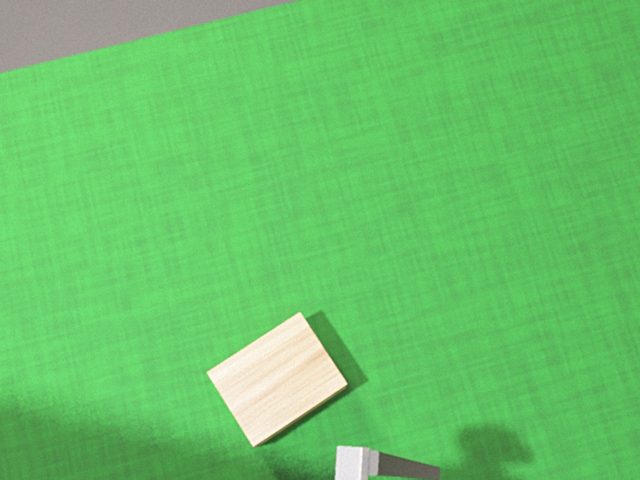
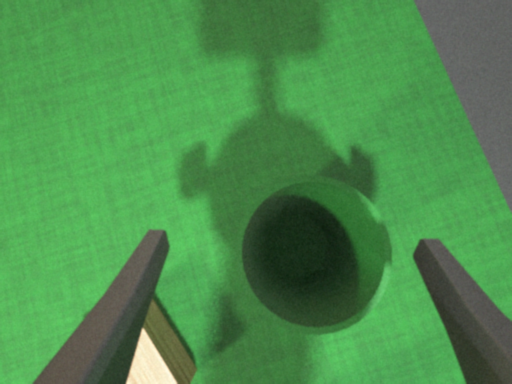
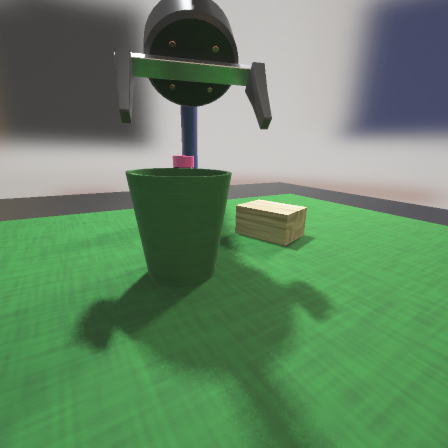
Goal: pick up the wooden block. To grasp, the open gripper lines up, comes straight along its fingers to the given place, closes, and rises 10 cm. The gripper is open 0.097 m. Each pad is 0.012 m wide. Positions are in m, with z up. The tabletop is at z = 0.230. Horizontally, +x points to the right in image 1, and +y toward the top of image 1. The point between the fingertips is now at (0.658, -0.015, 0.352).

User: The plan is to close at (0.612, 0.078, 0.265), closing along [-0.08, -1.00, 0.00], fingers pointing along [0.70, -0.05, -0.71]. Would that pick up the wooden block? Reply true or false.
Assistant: false
